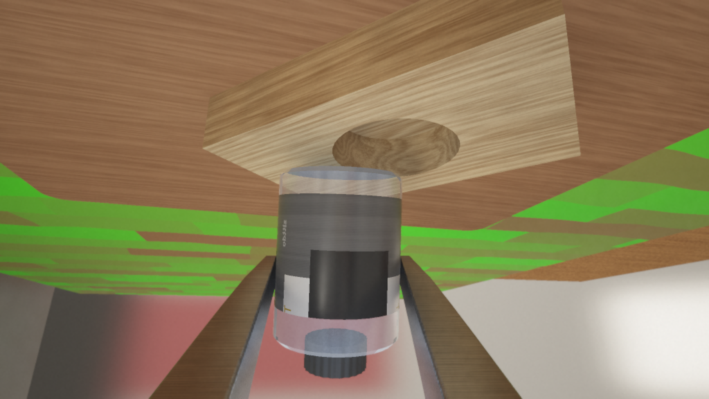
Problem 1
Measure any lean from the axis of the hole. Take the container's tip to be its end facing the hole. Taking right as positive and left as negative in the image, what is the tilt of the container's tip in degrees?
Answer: 3°

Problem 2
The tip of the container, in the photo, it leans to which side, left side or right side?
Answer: right

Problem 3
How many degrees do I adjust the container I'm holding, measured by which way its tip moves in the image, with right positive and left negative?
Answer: -3°

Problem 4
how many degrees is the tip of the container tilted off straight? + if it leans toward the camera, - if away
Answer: +17°

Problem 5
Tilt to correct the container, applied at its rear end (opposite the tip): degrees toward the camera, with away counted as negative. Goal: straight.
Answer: 17°

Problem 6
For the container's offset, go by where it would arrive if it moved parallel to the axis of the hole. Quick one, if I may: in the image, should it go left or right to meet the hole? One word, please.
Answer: right

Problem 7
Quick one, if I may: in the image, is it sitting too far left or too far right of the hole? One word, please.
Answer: left
